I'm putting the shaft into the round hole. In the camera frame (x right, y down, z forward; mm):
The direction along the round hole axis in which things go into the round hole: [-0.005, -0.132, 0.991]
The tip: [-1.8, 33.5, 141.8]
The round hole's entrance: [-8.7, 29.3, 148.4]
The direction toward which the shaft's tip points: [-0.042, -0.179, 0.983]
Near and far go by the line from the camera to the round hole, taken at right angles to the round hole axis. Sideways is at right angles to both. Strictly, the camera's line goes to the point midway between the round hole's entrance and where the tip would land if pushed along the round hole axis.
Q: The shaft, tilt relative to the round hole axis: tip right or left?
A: left
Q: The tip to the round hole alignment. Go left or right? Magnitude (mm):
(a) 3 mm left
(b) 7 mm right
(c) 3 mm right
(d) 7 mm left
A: d
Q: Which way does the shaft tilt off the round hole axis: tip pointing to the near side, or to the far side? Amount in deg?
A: 3° to the near side
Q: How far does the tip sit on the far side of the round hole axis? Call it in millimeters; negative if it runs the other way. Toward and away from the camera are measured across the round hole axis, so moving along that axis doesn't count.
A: 3
